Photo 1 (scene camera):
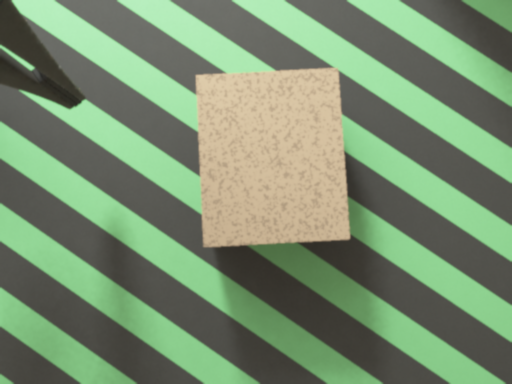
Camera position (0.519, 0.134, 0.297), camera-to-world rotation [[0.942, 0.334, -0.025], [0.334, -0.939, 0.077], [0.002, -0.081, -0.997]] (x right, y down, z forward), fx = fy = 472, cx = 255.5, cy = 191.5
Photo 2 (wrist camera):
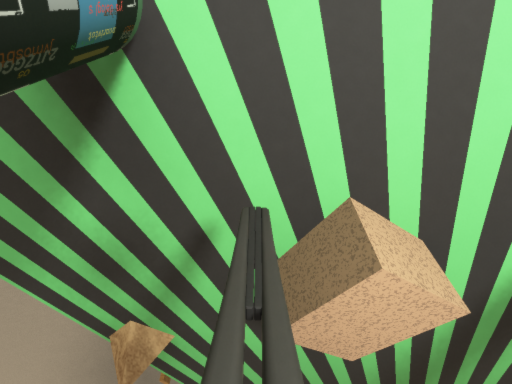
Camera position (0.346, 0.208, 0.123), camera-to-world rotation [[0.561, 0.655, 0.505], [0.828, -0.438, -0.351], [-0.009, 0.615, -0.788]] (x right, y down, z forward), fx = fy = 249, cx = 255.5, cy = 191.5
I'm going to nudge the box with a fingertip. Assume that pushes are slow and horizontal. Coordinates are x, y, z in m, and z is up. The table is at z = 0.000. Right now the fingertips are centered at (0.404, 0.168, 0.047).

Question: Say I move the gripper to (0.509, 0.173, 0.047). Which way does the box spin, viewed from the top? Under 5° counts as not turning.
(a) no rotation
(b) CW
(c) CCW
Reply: a

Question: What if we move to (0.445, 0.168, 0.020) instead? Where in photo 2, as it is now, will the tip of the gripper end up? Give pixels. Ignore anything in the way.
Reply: (295, 224)

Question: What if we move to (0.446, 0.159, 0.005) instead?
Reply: (280, 214)

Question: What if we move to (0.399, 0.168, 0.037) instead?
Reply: (249, 190)

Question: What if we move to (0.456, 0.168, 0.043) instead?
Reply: (309, 266)
